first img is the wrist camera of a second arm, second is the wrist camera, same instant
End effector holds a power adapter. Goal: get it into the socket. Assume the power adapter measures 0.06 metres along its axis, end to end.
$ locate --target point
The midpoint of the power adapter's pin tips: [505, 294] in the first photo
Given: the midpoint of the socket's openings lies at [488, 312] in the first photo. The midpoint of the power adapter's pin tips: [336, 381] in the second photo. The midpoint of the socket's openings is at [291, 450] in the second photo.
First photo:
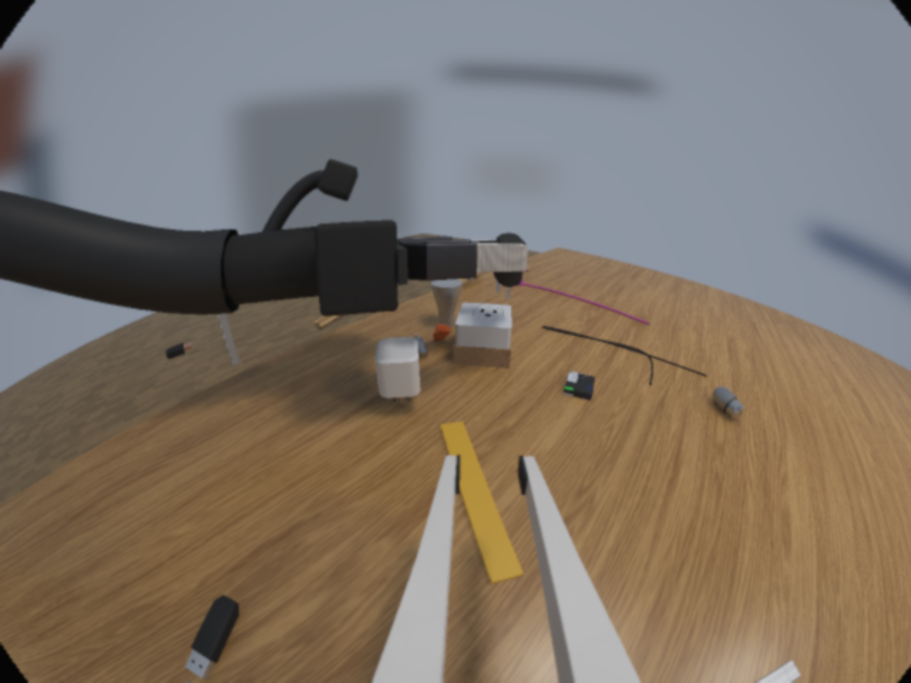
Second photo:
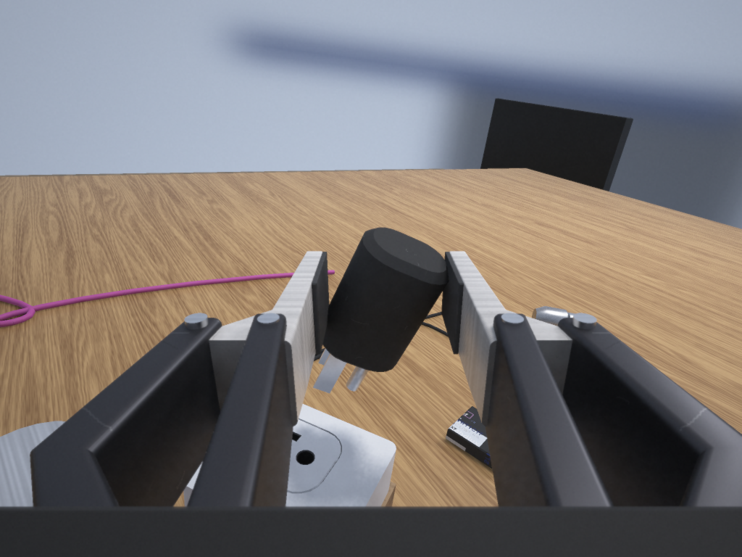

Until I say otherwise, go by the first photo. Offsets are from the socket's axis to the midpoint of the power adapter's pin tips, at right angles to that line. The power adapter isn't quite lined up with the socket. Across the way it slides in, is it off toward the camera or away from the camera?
toward

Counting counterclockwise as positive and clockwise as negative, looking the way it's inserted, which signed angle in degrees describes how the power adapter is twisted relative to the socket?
24°

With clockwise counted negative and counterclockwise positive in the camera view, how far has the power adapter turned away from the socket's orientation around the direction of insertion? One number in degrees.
+24°

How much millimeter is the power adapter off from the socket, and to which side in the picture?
15.9 mm to the right

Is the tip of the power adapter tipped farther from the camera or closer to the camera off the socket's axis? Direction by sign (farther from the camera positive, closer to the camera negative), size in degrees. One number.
+19

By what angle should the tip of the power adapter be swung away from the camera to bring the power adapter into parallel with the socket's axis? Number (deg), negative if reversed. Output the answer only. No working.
-19

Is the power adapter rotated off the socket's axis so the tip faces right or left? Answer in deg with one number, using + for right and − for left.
-1
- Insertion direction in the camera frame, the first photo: [-0.02, 0.88, 0.48]
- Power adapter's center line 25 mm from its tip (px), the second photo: [364, 332]
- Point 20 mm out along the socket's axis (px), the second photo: [294, 407]
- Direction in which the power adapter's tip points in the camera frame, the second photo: [-0.42, 0.78, 0.46]
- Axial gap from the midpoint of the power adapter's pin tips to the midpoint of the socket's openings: 23.8 mm
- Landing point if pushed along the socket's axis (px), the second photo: [331, 431]
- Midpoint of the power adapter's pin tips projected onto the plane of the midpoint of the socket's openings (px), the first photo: [504, 316]
